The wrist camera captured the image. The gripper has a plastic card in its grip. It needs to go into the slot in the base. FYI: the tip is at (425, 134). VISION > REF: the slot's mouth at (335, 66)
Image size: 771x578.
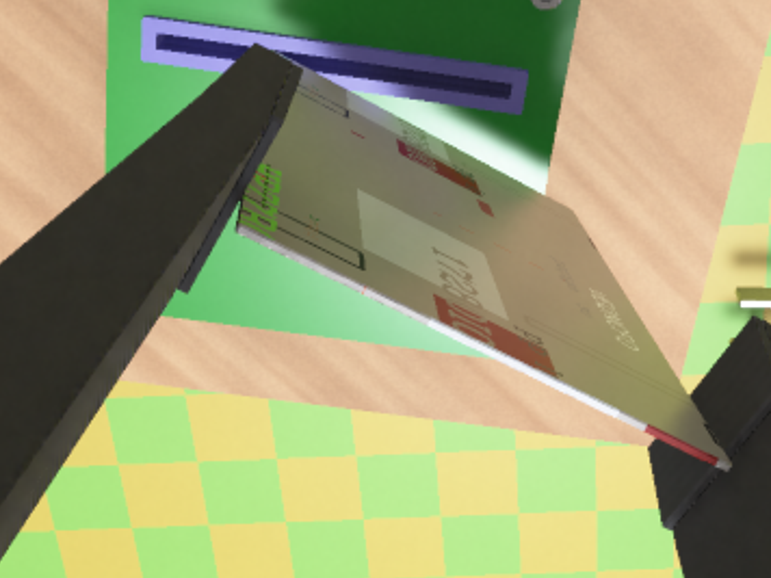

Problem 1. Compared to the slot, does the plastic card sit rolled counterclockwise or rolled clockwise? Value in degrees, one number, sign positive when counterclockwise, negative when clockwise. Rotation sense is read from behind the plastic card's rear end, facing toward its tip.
-22.1

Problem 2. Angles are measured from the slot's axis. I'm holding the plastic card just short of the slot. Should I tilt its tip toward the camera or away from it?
Toward the camera.

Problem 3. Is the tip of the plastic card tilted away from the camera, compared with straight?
Yes

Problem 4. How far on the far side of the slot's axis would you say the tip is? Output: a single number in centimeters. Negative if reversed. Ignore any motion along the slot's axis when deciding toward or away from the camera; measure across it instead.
0.55

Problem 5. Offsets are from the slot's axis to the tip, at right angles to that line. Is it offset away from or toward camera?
Away

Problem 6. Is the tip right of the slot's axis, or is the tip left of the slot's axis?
right

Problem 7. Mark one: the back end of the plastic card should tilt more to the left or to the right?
left

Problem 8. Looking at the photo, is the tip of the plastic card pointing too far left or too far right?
It's pointing too far left.
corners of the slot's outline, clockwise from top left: (156, 32), (512, 83), (509, 99), (155, 49)
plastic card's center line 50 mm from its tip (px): (458, 235)
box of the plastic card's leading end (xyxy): [275, 52, 565, 210]
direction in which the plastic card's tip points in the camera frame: [-0.13, -0.33, 0.94]
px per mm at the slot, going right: 6.4
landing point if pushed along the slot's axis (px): (426, 120)
